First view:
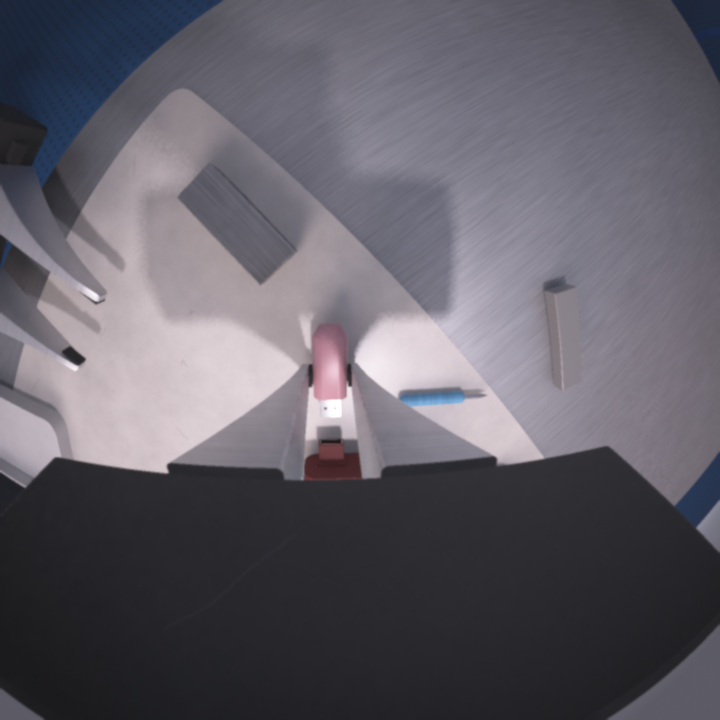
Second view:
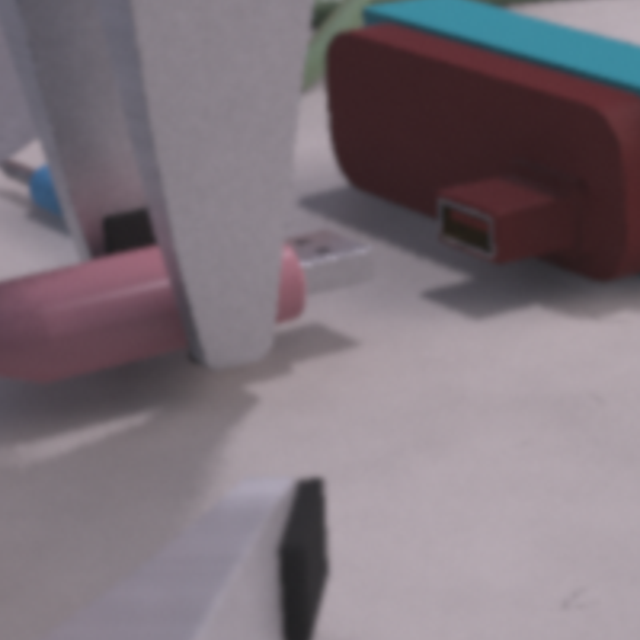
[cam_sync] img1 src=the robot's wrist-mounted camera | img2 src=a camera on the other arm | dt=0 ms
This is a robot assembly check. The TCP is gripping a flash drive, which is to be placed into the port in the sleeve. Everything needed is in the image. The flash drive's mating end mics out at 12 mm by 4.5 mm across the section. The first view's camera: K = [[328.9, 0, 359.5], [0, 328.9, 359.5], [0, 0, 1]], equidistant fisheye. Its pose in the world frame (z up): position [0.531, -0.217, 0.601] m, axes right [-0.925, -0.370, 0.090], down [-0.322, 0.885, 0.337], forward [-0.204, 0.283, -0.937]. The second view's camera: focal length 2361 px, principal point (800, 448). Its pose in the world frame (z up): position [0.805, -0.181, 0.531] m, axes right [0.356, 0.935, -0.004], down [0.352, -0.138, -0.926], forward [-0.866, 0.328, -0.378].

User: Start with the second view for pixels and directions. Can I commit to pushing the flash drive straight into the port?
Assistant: Yes. It's lined up and straight, so slide it straight in.
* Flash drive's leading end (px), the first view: (330, 415)
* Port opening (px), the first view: (331, 441)
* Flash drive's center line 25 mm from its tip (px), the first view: (330, 374)
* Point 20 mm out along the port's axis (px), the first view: (330, 412)
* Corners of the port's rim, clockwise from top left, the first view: (320, 439), (341, 439), (341, 443), (320, 444)
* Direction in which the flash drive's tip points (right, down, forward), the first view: [-0.02, 0.94, 0.34]
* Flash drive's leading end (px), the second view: (350, 253)
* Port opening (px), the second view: (465, 228)
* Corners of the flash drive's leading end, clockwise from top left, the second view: (326, 228), (373, 247), (376, 280), (328, 259)
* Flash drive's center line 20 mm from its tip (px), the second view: (217, 285)
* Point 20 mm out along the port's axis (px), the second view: (341, 257)
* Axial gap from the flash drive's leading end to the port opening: 18.5 mm
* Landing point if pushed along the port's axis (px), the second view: (465, 227)
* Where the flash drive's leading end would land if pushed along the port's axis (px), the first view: (331, 441)
